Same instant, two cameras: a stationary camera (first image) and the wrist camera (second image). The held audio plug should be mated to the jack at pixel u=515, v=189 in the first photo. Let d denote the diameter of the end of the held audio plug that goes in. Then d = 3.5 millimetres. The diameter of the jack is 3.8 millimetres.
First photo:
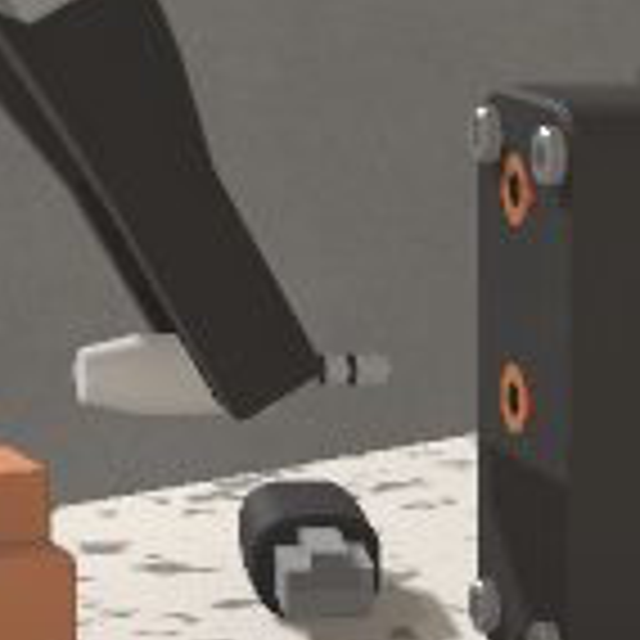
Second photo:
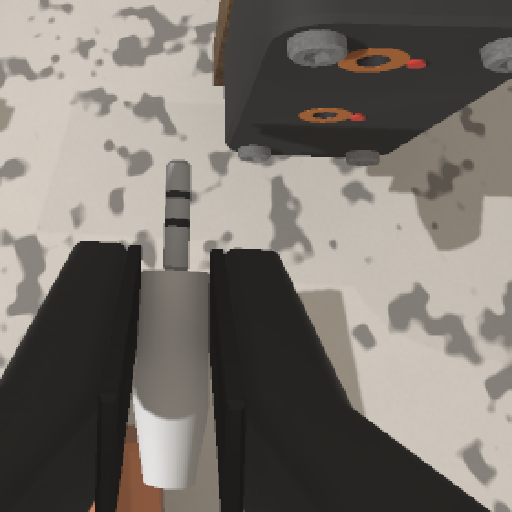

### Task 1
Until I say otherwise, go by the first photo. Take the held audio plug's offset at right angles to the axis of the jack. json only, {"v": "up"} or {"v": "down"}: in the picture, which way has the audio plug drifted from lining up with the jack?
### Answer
{"v": "down"}
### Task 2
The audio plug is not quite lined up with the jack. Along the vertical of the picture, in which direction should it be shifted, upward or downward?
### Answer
Upward
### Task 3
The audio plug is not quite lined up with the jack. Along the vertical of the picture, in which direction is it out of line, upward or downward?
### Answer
Downward
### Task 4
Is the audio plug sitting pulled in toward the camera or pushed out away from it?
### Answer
Pushed out away from the camera, 24.7 mm.
